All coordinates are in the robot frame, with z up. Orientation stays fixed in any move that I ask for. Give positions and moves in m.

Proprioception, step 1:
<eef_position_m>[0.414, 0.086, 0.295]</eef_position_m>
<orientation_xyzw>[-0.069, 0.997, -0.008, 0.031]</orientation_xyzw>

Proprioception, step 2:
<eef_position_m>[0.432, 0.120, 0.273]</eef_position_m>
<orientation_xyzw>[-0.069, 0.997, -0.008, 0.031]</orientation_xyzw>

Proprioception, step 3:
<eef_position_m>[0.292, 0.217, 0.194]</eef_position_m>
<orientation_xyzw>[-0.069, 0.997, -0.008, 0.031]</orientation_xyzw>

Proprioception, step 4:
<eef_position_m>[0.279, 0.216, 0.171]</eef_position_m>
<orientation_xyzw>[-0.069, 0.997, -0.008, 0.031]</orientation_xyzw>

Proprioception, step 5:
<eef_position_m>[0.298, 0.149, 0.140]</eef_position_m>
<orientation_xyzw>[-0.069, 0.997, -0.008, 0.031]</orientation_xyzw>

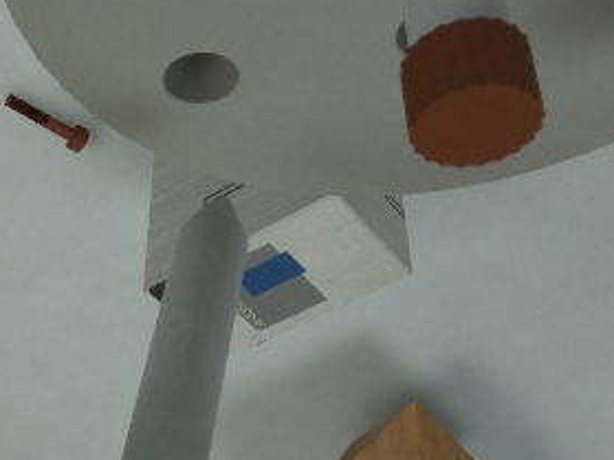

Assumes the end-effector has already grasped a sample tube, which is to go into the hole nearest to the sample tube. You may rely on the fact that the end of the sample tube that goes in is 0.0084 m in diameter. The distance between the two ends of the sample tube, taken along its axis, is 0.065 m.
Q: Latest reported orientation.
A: [-0.069, 0.997, -0.008, 0.031]
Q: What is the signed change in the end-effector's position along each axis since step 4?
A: [0.019, -0.067, -0.031]
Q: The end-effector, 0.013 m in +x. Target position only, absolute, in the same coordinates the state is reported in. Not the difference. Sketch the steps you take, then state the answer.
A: Now at [0.298, 0.149, 0.140]
Move by [0.013, 0.000, 0.000]
x: 0.298 + 0.013 = 0.311
y: 0.149 + 0.000 = 0.149
z: 0.140 + 0.000 = 0.140
Answer: [0.311, 0.149, 0.140]
